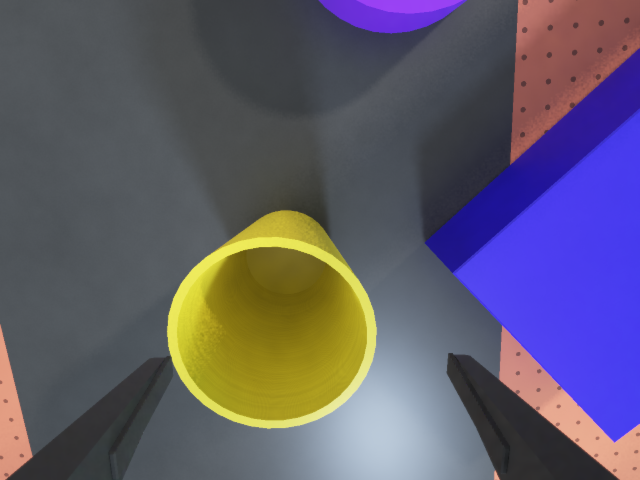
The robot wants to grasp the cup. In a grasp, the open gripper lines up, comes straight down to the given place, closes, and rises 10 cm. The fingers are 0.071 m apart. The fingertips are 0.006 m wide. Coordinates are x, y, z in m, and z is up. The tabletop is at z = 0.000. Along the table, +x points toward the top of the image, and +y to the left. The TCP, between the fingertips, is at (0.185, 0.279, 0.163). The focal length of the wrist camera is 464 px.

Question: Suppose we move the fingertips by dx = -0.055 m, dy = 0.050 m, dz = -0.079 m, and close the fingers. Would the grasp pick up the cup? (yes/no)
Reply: no
